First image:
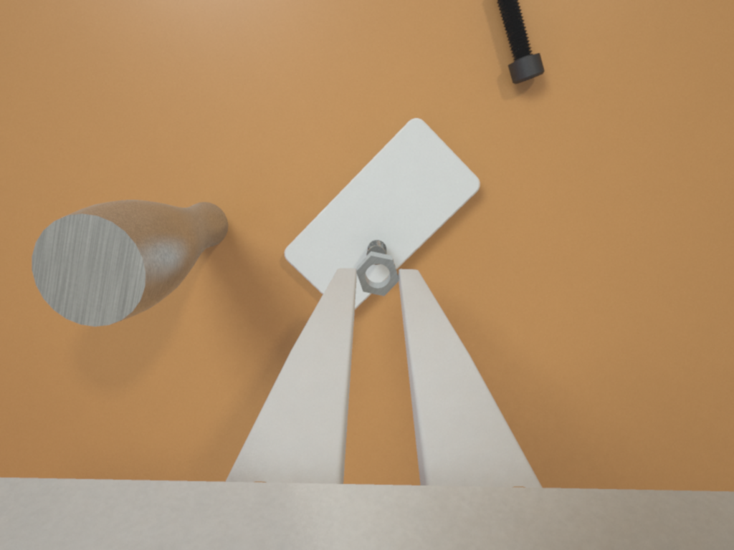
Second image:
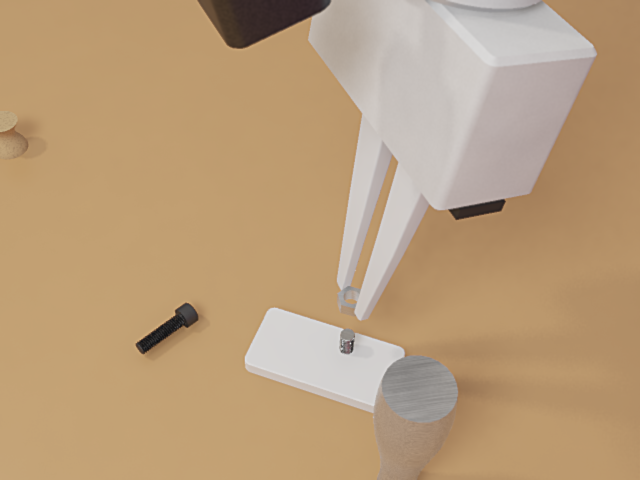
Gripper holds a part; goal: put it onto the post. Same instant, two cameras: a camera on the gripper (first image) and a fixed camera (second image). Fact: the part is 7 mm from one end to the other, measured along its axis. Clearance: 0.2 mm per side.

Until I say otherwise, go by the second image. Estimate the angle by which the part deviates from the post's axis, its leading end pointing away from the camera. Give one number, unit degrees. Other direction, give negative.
-3

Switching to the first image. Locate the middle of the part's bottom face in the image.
[377, 270]

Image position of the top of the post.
[376, 255]

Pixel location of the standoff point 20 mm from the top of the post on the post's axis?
[375, 265]

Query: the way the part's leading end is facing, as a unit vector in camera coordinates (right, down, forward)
[0.01, -0.26, 0.97]

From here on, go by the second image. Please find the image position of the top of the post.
[347, 334]

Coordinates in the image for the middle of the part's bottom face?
[350, 305]

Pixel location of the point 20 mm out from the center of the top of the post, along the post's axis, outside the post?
[349, 312]

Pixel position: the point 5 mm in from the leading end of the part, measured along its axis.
[351, 299]

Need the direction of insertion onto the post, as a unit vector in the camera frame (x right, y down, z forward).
[-0.02, 0.64, 0.77]

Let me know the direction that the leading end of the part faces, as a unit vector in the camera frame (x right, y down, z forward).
[-0.04, 0.67, 0.74]

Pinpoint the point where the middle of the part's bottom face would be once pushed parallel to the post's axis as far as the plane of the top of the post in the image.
[348, 332]

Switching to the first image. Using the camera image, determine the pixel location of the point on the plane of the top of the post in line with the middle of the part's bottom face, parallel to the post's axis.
[378, 257]
